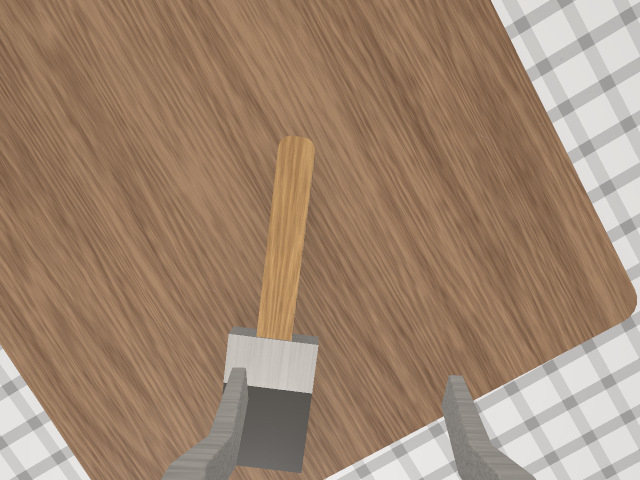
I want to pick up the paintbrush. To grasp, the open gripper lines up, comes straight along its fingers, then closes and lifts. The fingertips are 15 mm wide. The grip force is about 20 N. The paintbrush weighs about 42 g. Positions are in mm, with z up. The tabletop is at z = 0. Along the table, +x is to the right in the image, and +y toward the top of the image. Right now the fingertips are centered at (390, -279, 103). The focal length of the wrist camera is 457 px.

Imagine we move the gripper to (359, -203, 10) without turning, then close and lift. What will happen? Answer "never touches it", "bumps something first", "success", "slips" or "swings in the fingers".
success

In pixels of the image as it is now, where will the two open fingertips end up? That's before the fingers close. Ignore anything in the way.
(210, 155) and (334, 160)

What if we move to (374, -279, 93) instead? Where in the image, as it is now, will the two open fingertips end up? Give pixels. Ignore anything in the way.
(202, 371) and (387, 378)

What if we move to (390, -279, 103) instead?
(247, 383) and (444, 390)

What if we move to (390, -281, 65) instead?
(262, 346) and (418, 352)

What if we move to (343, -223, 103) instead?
(82, 203) and (289, 211)

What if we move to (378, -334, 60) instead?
(236, 466) and (383, 472)

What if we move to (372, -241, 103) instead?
(182, 262) and (386, 269)

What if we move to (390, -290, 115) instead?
(240, 441) and (455, 449)

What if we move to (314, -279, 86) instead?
(35, 362) and (211, 369)
